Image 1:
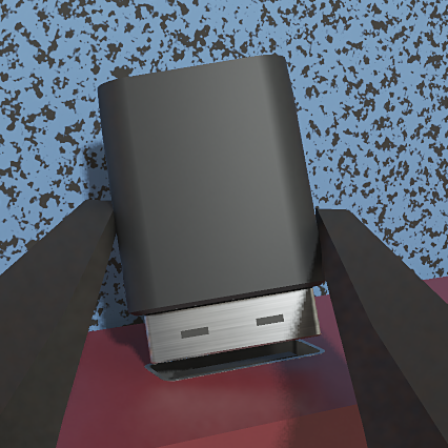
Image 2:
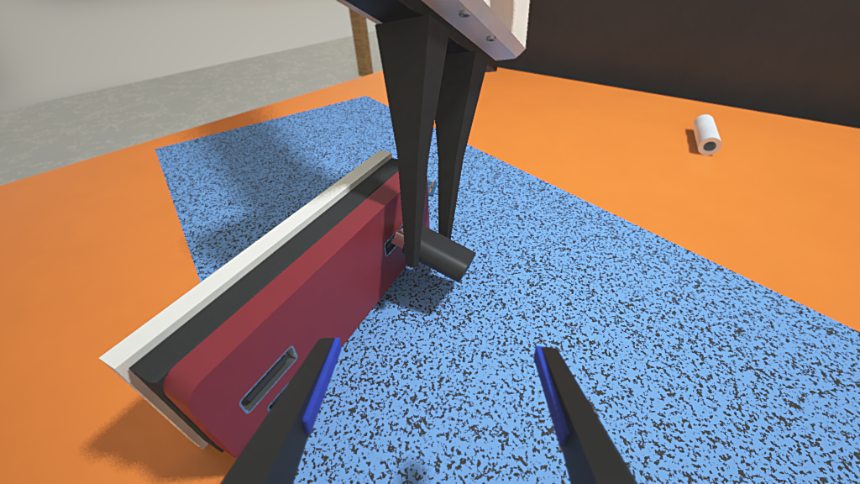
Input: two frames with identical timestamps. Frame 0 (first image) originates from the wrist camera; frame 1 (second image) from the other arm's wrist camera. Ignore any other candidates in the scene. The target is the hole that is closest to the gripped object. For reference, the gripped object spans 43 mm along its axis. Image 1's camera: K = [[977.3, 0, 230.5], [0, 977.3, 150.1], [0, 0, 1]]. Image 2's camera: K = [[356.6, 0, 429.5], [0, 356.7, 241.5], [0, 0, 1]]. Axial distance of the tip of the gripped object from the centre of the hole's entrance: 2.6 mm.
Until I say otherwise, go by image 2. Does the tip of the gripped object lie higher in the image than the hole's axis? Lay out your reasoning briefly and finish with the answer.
Tip at (402, 232), hole at (397, 237)
Gap along the axis ≈ 2.6 mm
Pushed straight in, it lands at (398, 231)
Its miss has a component of 5.8 px toward the top of the picture
Scale that way ≈ 1.71 px/mm
Offset = 5.8 / 1.71 = 3.4 mm
Answer: yes
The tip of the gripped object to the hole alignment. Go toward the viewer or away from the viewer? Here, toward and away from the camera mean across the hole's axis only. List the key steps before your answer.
Image 2: tip at (402, 232), hole at (397, 237)
Image 1: tip at (236, 348), hole at (236, 358)
Let g be the gap along the axis, d the offset away from image 2's camera, and s the offset downward in image 2
s ≈ -3.4 mm
In image 2 it looks 1.8 mm out along the axis: 0.89 g + 0.45 d = 1.8
In image 1 it looks 0.1 mm across the axis (right is positive): -0.96 d + 0.29 s = 0.1
Solving: g = 2.6 mm, d = -1.1 mm
Answer: away
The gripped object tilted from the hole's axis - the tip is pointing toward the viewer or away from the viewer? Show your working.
Tip at (402, 232)
30 mm back along its center line: (447, 256)
If it were straight, that would be at (449, 246)
The difference has a component of 3.3 px away from the viewer
At about 0.57 px/mm, that's 3.3 / 0.57 = 5.8 mm
Its tail end leans asin(5.8 / 30) = 11° that way, so its tip points toward the viewer
Answer: toward
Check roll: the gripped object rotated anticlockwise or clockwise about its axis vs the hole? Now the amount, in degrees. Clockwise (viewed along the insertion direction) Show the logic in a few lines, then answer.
Across its tip, its midline runs from (399, 238) to (404, 226)
Matched to the hole, that would run from (401, 237) to (403, 227)
So it's rolled about 26° clockwise
Answer: 26° clockwise
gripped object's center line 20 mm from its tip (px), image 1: (215, 218)
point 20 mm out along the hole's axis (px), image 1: (232, 231)
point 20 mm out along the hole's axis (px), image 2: (427, 246)
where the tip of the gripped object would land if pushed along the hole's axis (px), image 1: (236, 365)
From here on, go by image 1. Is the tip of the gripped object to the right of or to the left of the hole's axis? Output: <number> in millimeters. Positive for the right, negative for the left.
0.1
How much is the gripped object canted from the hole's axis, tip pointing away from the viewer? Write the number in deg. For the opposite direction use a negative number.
-14
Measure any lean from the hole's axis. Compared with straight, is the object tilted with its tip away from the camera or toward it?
It's tilted with its tip toward the camera.
